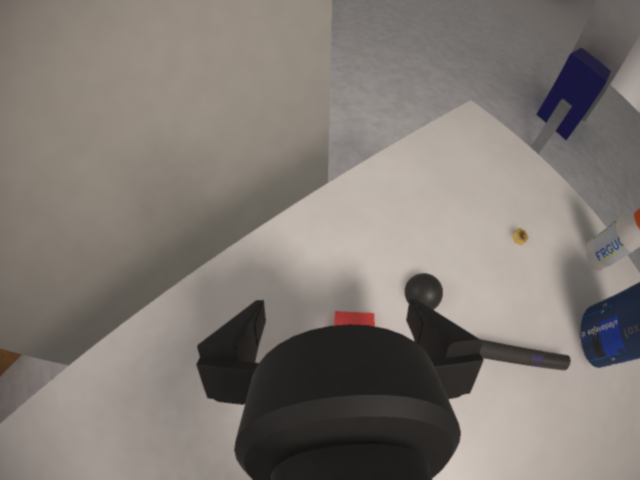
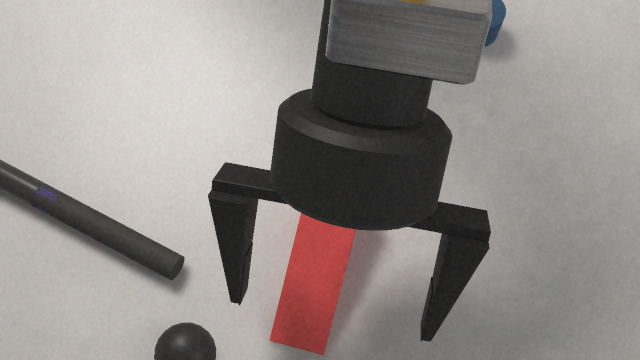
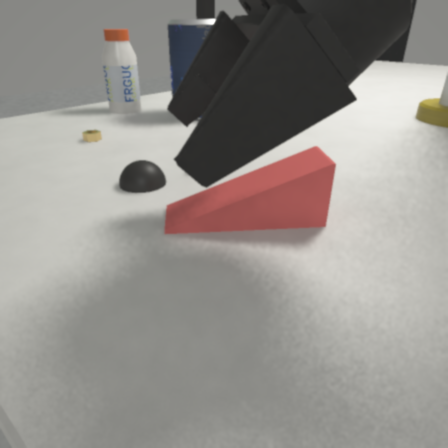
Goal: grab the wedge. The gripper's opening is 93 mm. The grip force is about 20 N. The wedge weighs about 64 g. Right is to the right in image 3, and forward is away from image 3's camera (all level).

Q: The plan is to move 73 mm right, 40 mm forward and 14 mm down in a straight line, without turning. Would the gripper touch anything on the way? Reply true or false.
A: false
